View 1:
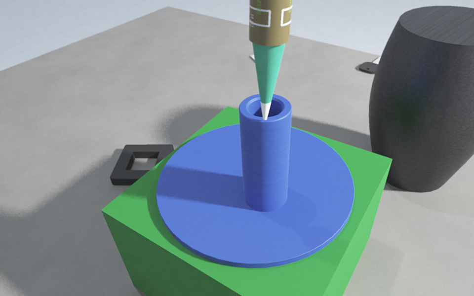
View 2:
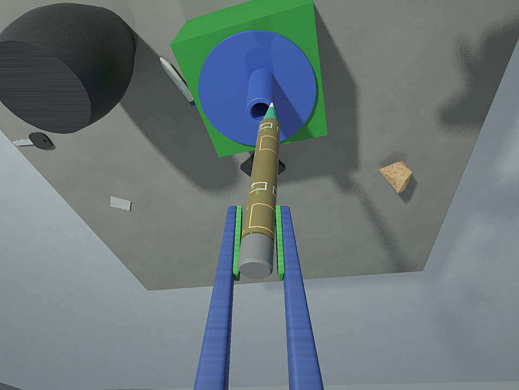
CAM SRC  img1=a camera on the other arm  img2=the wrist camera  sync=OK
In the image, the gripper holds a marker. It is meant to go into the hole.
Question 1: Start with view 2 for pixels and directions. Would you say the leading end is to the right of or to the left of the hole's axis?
Right
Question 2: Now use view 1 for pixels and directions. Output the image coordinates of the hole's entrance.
(265, 106)
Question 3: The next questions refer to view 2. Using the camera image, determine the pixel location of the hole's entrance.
(260, 112)
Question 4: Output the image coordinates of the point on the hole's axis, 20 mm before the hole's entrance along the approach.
(260, 126)
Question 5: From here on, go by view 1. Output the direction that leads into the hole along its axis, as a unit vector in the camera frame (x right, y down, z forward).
[0.05, 0.78, 0.63]
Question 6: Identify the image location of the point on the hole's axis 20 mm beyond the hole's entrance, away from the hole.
(265, 64)
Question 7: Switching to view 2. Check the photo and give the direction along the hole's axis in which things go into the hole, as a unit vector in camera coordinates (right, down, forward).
[0.02, -0.71, 0.71]
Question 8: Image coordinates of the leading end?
(272, 103)
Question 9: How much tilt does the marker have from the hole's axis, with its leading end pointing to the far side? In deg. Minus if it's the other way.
0
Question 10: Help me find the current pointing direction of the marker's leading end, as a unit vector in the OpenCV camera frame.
[0.08, -0.70, 0.71]
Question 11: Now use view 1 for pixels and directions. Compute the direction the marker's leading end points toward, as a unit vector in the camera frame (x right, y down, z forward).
[0.00, 0.80, 0.60]
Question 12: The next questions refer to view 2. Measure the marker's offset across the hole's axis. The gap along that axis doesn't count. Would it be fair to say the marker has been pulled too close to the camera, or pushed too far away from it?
pulled
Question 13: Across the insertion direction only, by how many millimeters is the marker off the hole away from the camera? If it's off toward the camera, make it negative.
-7.9 mm
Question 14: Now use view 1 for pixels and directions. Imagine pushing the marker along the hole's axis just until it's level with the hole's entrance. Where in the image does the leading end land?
(264, 121)
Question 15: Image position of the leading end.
(264, 119)
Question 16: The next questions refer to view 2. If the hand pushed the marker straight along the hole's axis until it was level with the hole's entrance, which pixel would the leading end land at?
(272, 102)
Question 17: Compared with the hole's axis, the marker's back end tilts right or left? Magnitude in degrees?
3° left
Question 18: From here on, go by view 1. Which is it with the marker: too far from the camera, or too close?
Too close to the camera, 11.5 mm.
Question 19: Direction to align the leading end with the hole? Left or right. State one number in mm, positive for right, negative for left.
0.2
